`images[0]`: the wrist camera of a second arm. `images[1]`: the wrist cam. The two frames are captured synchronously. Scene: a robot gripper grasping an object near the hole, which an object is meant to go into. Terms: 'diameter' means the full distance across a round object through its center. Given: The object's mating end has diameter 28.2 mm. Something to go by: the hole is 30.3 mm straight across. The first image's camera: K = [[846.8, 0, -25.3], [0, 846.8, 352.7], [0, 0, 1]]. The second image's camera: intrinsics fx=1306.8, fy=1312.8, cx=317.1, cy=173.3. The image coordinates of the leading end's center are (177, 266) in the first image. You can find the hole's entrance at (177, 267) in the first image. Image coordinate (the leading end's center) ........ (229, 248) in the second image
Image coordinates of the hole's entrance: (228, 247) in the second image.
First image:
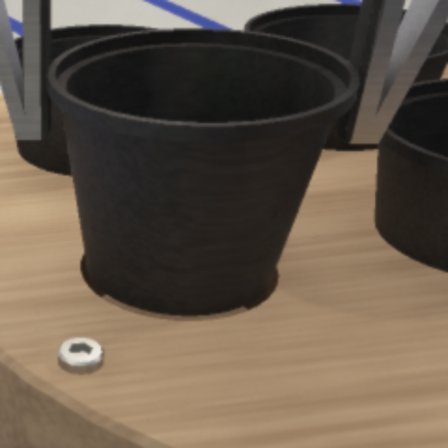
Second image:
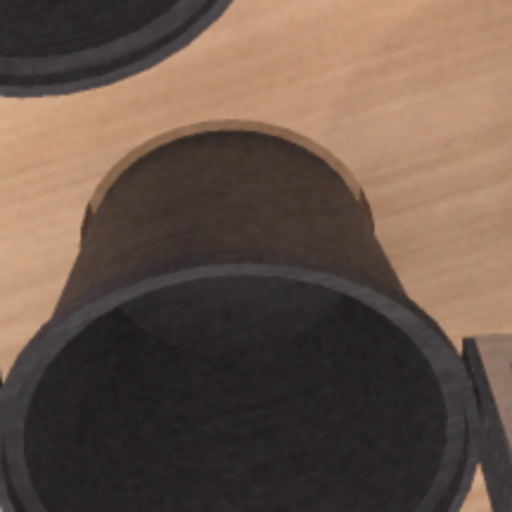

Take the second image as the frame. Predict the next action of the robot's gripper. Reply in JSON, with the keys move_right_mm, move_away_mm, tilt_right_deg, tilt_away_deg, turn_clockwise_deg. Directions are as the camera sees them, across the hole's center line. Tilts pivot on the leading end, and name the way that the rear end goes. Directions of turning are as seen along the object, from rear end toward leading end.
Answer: {"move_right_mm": 0.0, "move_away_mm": 0.0, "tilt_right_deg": 0, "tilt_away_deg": 0, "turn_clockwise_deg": 0}
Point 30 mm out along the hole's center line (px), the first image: (197, 75)
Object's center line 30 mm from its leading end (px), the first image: (197, 74)
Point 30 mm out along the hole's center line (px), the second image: (238, 456)
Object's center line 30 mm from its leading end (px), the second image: (239, 457)
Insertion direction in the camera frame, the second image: [-0.09, -0.53, 0.84]
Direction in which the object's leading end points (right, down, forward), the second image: [-0.09, -0.53, 0.84]
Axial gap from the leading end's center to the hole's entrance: 0 mm
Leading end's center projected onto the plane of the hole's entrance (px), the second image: (228, 247)
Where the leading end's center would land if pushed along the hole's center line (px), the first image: (177, 267)
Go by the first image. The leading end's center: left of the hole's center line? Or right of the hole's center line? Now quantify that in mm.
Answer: 0 mm
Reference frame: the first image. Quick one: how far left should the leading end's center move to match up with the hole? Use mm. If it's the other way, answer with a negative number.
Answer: 0
